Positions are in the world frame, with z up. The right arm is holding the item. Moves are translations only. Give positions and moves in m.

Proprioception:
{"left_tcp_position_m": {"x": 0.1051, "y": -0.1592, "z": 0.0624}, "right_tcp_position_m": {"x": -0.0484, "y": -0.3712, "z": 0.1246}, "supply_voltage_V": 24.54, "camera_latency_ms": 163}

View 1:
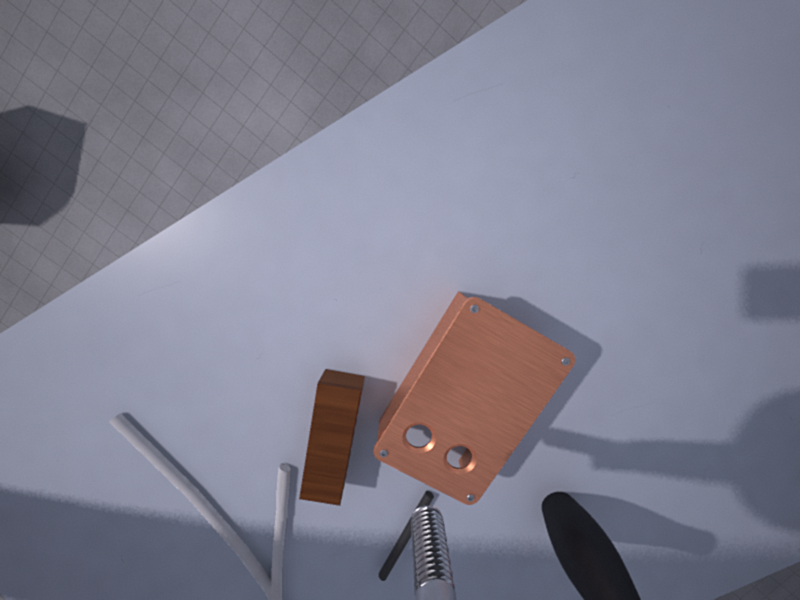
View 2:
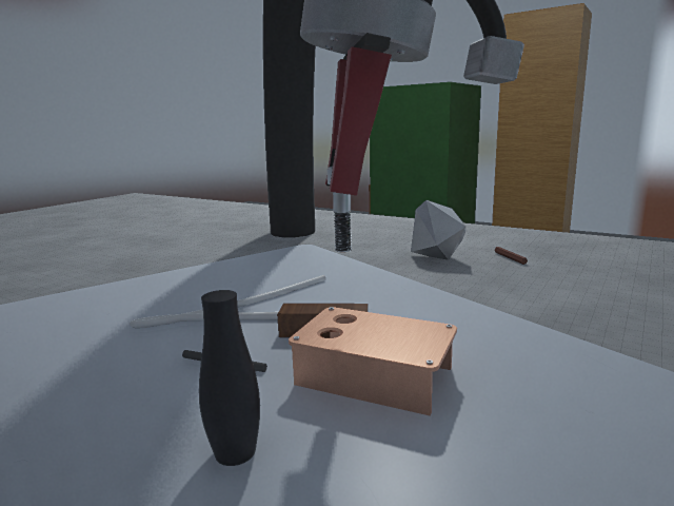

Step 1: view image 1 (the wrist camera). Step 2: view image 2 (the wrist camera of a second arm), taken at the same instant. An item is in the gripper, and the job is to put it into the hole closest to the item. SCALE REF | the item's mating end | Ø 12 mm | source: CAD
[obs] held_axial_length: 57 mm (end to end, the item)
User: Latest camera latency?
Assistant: 163 ms
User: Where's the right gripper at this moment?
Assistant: {"x": -0.0484, "y": -0.3712, "z": 0.1246}
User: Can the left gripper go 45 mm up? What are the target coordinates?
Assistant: {"x": 0.1051, "y": -0.1592, "z": 0.1074}
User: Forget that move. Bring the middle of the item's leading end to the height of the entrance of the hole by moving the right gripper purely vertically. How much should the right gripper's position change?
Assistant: {"x": 0.0000, "y": 0.0000, "z": -0.0506}
